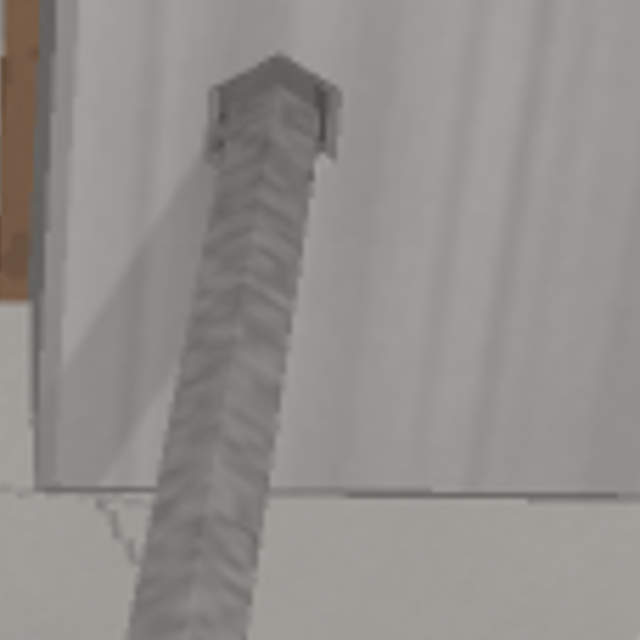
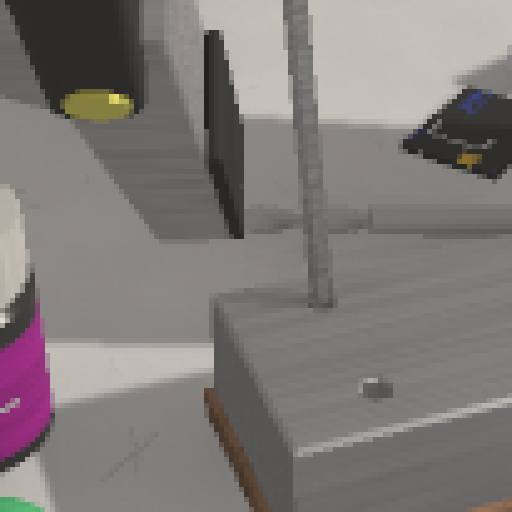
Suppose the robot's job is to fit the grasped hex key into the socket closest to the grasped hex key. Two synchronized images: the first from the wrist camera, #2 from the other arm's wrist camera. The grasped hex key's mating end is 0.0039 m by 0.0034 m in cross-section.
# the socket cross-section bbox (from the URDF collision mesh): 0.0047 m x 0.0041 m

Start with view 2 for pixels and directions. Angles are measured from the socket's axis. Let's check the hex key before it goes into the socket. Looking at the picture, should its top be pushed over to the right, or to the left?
Right

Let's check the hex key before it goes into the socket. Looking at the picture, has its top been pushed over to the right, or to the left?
Left

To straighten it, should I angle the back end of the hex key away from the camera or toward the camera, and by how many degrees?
Toward the camera, 7 degrees

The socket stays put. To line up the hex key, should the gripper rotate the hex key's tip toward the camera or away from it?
Rotate the tip 7° away from the camera.
